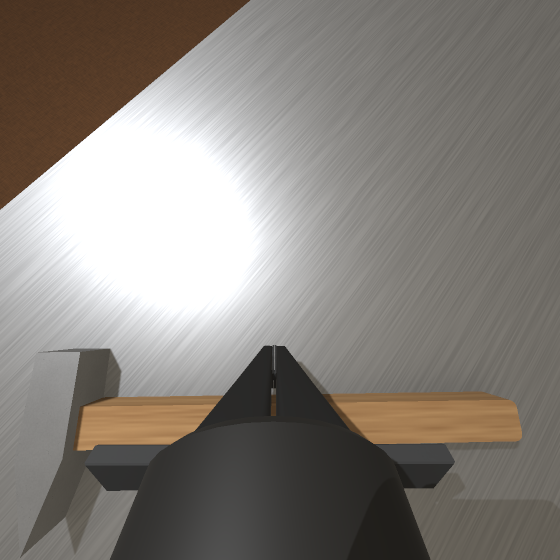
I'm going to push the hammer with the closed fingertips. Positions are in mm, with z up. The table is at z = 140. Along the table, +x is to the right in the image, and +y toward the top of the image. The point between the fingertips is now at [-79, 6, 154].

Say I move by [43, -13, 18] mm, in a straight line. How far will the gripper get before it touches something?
All the way

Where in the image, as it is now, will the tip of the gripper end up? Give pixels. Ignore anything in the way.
[364, 384]

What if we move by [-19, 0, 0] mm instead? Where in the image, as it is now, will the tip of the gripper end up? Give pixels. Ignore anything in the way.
[240, 352]
